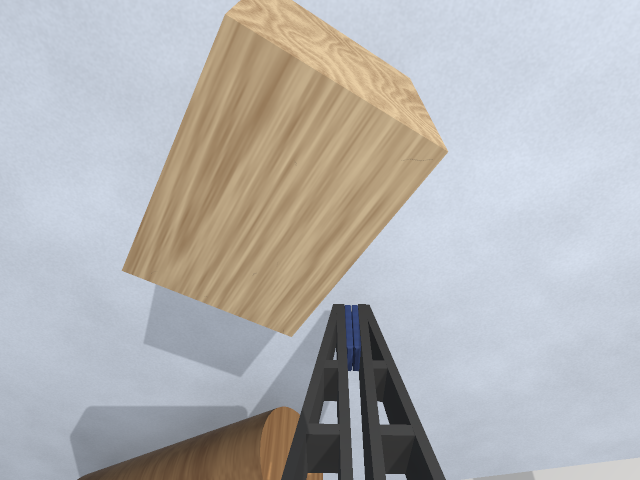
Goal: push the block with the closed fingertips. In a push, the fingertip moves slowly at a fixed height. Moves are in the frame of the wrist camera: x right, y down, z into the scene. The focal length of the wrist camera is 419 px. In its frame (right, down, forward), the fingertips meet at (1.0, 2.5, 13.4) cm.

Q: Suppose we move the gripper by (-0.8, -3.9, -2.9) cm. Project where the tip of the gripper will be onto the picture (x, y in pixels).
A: (327, 182)

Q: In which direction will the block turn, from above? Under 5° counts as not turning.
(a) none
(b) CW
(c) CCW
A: a

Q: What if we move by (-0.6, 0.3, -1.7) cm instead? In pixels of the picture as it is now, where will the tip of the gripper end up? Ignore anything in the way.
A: (335, 337)
